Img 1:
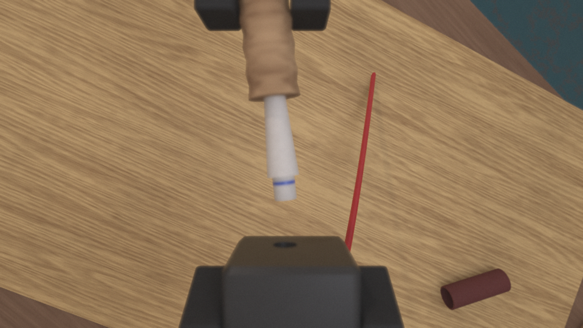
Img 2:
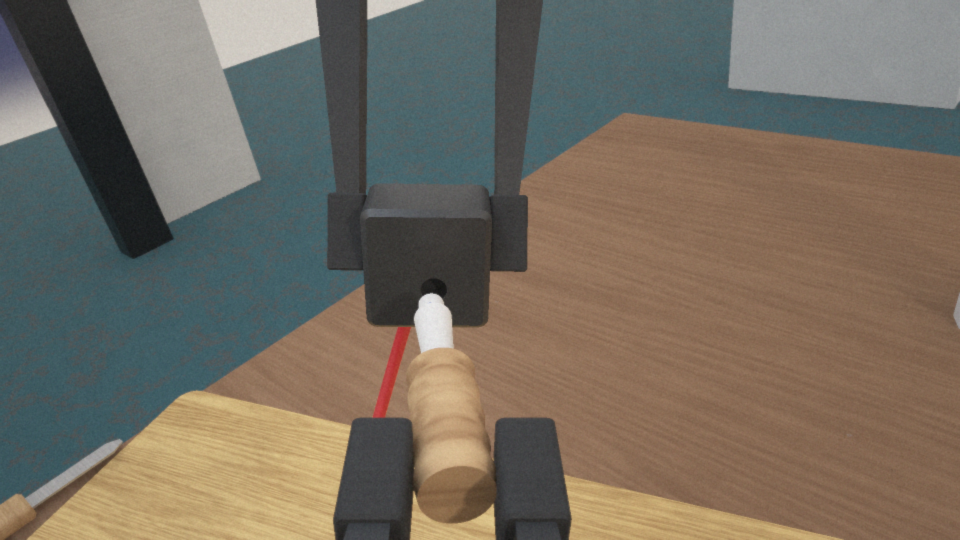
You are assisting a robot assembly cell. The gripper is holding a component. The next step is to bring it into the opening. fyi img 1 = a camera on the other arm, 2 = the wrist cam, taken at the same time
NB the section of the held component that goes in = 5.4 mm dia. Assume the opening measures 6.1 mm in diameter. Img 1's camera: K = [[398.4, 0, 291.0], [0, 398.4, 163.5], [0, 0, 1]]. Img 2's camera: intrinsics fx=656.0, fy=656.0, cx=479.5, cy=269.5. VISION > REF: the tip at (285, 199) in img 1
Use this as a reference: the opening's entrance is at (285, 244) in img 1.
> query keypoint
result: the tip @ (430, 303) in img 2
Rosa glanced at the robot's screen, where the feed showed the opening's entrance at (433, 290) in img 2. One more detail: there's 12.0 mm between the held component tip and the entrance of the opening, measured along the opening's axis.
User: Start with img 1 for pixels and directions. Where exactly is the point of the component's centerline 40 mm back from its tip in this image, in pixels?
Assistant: (267, 34)
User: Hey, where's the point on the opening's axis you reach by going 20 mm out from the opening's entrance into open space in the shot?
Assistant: (285, 165)
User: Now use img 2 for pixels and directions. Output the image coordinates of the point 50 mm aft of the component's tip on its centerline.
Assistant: (455, 481)
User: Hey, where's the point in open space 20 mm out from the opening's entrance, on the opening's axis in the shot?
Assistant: (430, 338)
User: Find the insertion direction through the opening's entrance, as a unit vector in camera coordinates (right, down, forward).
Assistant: [-0.03, -0.47, 0.88]
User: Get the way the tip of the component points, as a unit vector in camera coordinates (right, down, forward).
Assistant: [-0.14, -0.48, 0.87]
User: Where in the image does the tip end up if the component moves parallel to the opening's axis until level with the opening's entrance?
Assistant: (432, 276)
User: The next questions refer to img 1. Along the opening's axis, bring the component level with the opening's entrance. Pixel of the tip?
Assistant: (285, 248)
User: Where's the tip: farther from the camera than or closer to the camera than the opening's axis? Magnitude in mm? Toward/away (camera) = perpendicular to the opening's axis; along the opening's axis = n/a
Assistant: closer, 3.5 mm
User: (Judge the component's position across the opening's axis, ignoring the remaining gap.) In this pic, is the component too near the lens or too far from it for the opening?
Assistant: Too near
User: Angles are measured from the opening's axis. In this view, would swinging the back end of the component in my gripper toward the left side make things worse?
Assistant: Yes
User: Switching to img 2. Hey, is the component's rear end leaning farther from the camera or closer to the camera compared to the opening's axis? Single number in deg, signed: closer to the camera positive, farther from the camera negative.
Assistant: 0
